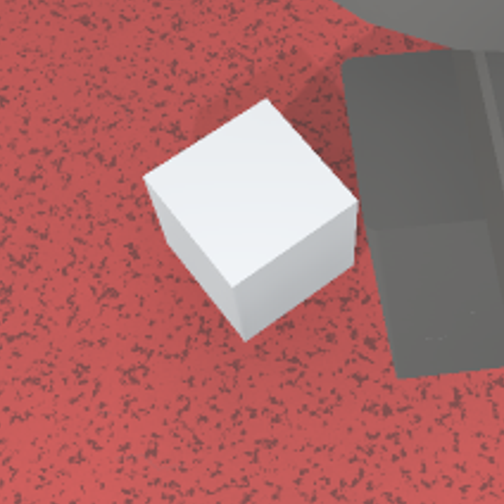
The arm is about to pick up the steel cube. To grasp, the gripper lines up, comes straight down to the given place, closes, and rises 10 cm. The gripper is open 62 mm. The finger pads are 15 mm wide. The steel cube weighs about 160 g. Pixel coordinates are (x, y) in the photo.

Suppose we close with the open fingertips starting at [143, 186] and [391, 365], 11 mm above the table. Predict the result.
It's held firmly, and lifts cleanly.
